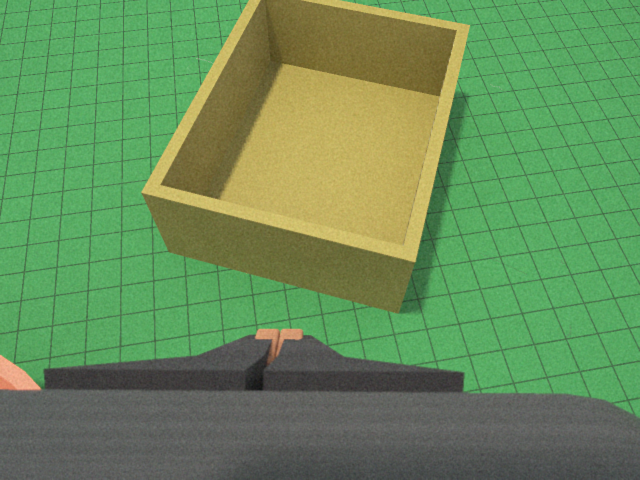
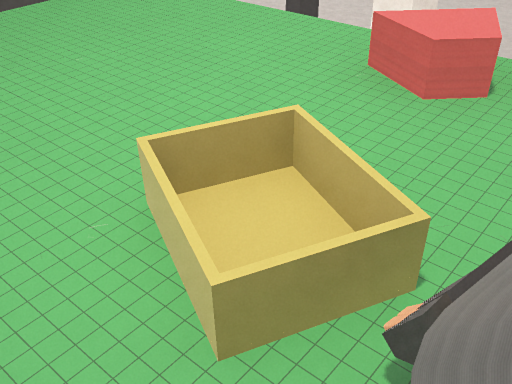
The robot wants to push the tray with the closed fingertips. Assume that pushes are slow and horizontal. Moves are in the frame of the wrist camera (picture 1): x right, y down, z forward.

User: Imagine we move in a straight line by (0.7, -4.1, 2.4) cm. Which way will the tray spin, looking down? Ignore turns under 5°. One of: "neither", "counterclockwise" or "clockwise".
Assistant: neither
